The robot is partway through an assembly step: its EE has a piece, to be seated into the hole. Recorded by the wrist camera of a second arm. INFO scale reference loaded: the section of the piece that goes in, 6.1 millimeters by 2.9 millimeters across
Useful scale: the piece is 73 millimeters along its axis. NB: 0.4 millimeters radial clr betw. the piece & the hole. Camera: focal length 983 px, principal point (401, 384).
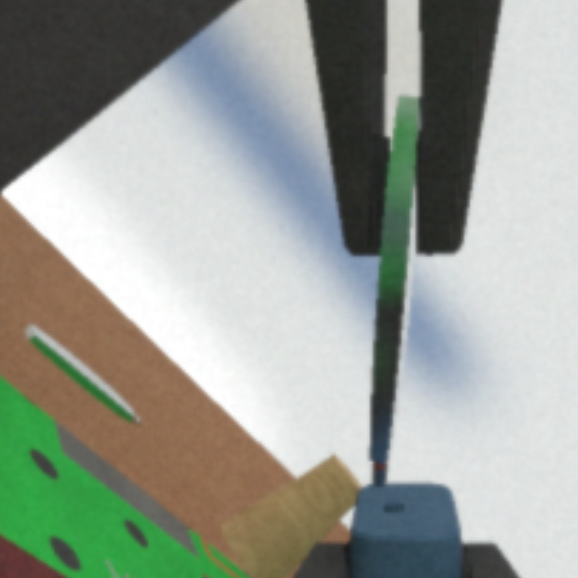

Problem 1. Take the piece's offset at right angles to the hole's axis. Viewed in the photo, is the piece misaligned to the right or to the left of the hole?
Left
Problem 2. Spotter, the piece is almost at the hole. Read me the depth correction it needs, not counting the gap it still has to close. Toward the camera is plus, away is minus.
+17 mm
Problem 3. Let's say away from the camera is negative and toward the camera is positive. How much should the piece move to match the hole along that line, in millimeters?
+17 mm
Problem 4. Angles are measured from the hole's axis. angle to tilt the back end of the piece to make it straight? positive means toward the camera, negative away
-9.6°
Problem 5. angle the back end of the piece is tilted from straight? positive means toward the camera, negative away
+9.6°
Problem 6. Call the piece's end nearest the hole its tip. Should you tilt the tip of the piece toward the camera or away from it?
toward
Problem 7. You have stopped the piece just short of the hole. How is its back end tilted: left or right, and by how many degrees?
Right, 4.6°
